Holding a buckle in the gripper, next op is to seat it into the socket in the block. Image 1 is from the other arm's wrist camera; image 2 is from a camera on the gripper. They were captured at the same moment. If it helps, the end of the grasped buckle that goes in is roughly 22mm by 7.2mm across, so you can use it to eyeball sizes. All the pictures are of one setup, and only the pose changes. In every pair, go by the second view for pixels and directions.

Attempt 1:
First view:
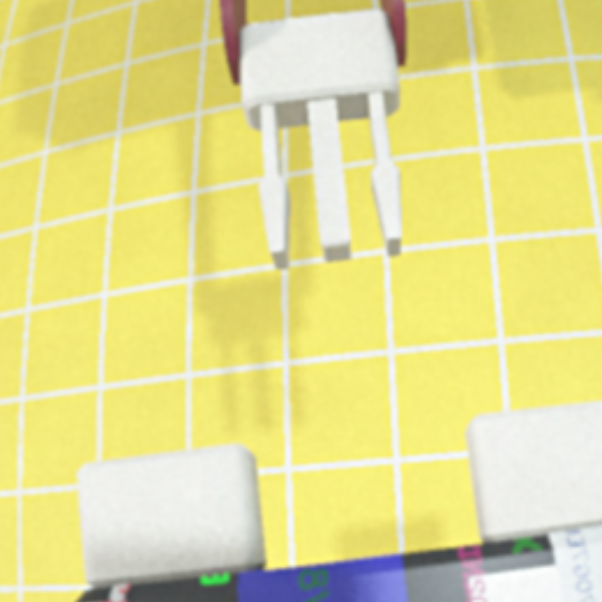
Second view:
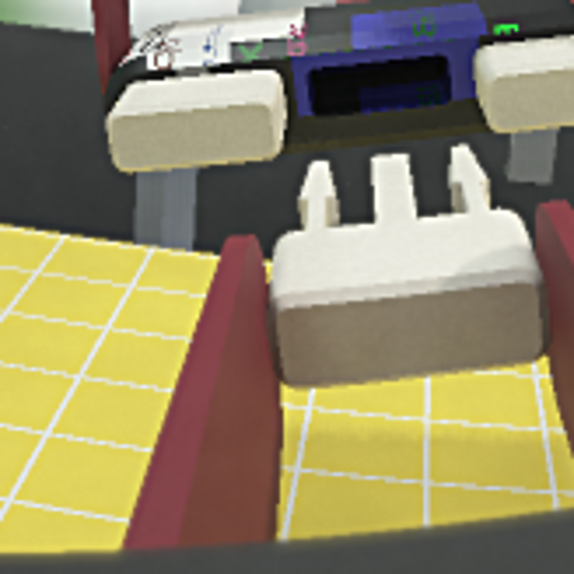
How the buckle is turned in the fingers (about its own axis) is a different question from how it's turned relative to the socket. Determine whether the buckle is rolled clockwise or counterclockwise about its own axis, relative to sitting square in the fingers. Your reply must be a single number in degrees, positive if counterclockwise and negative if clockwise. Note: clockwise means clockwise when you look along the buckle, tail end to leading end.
0.0

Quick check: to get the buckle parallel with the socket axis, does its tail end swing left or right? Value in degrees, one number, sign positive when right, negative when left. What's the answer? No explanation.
0.1
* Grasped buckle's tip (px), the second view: (392, 180)
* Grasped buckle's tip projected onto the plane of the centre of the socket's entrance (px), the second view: (381, 88)

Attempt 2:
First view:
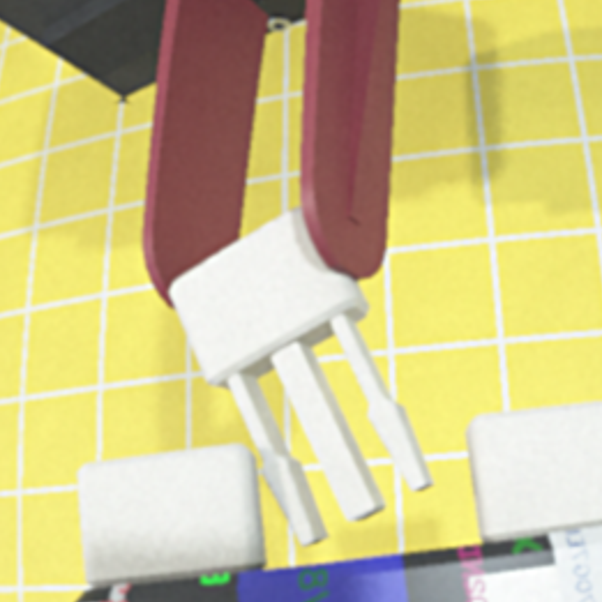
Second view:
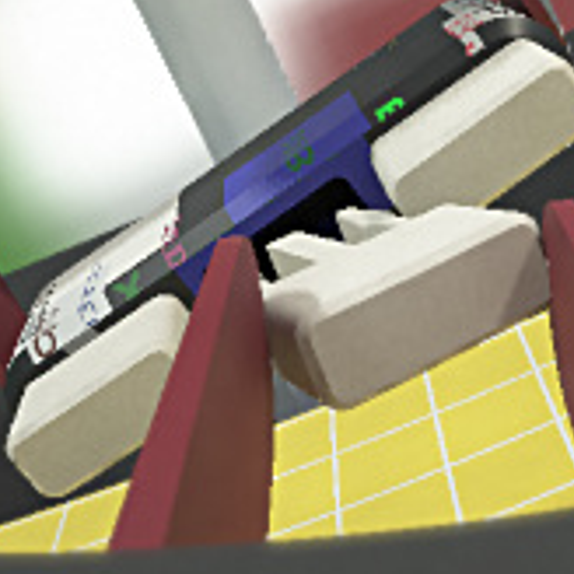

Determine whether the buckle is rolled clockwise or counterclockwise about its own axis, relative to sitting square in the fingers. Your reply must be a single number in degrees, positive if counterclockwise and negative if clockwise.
15.5

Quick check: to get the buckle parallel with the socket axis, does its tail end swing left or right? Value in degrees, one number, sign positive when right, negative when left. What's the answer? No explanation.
-16.0
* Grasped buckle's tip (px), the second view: (291, 264)
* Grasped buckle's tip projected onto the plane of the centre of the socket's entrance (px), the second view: (288, 249)

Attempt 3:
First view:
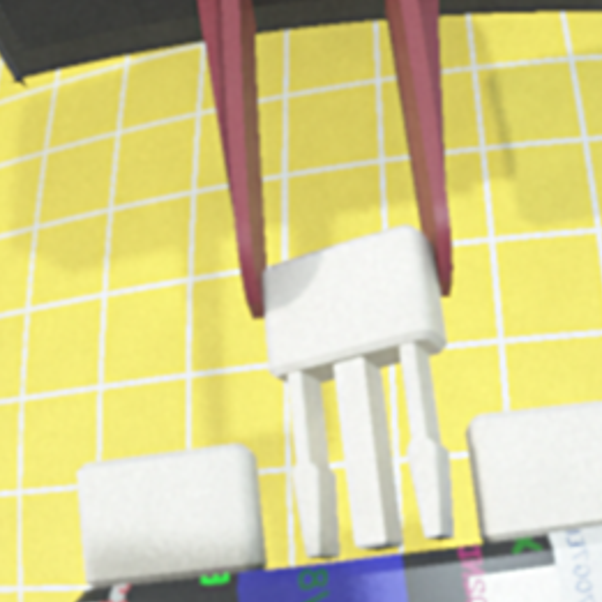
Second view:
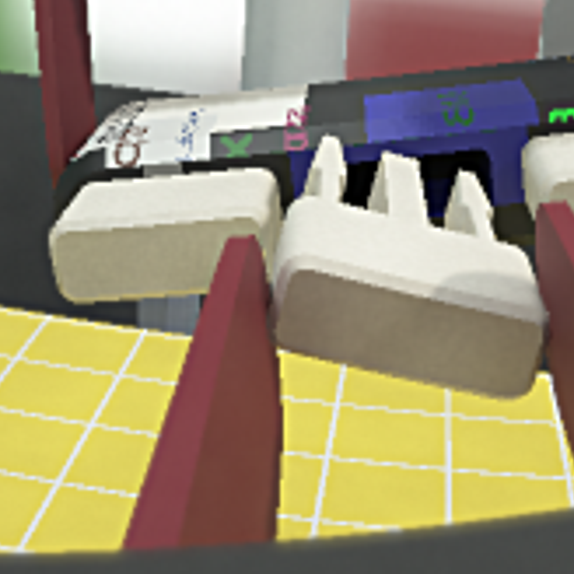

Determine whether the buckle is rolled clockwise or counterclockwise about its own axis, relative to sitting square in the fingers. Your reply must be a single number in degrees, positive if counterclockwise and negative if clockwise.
-21.7

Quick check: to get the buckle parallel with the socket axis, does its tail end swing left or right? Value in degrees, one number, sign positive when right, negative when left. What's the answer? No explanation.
0.0
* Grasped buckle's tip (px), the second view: (392, 180)
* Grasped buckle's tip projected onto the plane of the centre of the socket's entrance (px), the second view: (391, 178)
